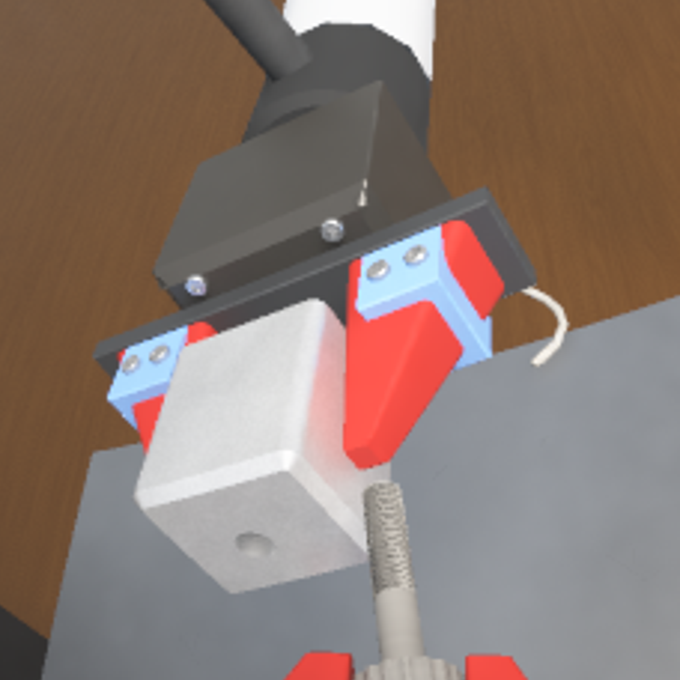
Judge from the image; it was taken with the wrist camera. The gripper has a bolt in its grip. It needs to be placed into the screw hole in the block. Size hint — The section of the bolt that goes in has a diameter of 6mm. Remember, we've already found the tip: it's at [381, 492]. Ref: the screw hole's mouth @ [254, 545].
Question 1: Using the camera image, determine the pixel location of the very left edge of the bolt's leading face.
[362, 492]
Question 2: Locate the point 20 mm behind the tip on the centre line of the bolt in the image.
[395, 601]
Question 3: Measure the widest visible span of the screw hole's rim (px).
41
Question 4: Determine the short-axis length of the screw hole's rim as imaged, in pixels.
23
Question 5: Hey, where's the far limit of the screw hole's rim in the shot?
[254, 556]
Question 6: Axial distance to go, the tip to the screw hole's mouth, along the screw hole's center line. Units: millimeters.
4.4 mm
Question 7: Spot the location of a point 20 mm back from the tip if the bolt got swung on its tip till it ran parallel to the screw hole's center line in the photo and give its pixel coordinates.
[373, 602]
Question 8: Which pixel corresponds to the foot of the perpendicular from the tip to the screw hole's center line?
[250, 565]
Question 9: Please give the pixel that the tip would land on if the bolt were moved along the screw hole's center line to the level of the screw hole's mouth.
[383, 470]
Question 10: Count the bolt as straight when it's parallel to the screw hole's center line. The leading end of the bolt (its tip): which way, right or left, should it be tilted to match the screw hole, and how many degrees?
Right, 8°
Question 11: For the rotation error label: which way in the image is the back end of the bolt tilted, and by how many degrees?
Right, 8°
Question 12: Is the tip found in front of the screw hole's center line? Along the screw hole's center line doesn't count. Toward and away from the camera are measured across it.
yes
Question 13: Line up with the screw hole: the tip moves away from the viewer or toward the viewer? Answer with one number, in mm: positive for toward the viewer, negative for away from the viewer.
-24.7
